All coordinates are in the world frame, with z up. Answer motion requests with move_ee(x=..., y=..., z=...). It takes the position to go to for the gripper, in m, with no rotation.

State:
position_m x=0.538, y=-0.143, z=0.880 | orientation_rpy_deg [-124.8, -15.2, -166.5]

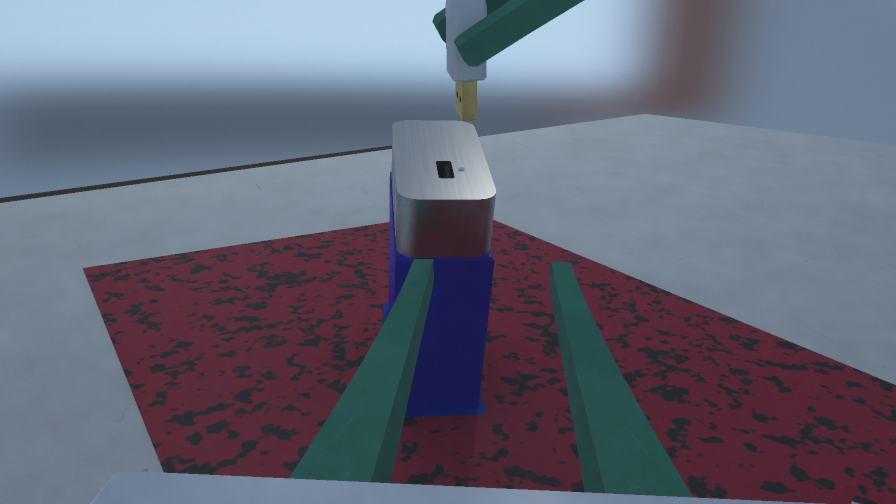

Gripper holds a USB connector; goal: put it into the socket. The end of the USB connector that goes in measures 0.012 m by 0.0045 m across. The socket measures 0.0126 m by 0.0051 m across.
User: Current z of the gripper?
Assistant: 0.880

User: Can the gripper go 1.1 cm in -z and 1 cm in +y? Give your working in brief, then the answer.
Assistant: Now at x=0.538, y=-0.143, z=0.880
Move by x=0.000, y=0.010, z=-0.011
x: 0.538 + 0.000 = 0.538
y: -0.143 + 0.010 = -0.133
z: 0.880 - 0.011 = 0.869
Answer: move_ee(x=0.538, y=-0.133, z=0.869)
